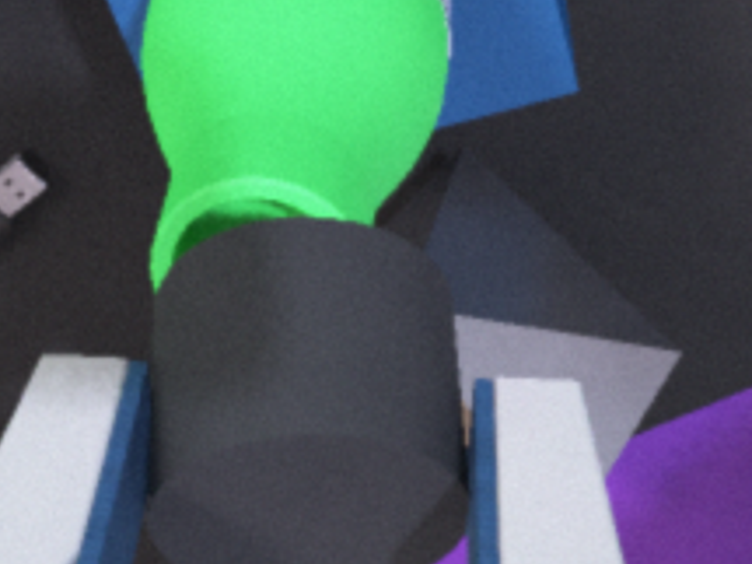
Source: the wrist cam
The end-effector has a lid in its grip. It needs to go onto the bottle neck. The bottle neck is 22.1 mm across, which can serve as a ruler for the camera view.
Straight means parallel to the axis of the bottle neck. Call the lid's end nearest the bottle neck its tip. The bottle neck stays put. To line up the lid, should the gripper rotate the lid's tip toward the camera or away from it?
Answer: Rotate the tip 18° away from the camera.
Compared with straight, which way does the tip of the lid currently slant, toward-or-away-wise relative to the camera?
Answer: Toward the camera
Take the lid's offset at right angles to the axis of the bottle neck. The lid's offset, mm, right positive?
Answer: 4.7 mm
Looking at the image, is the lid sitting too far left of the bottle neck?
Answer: No
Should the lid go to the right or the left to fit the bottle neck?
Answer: It should go to the left.
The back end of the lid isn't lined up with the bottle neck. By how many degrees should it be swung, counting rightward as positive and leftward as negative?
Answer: -8°
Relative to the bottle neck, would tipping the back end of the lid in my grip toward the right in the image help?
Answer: No
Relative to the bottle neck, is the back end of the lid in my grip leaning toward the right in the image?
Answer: Yes
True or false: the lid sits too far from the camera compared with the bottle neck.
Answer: False
